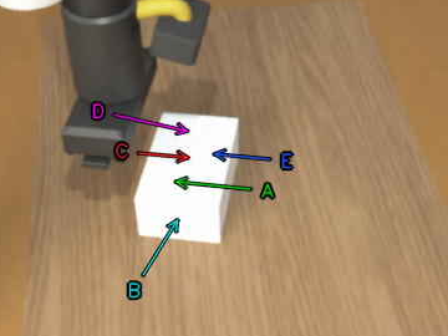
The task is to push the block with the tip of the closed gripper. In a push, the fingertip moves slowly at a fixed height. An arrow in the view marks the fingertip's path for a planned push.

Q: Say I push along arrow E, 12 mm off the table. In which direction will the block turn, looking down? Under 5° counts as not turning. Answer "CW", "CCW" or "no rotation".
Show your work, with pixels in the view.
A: The push goes from [270, 159] to [214, 154].
In the view, it goes mostly left.
The center of mass is at [190, 175]. Projected to the push's height, it's at [190, 182].
The push's line passes above the center of mass.
Pushing left, above the center of mass, turns it counterclockwise.
Answer: CCW
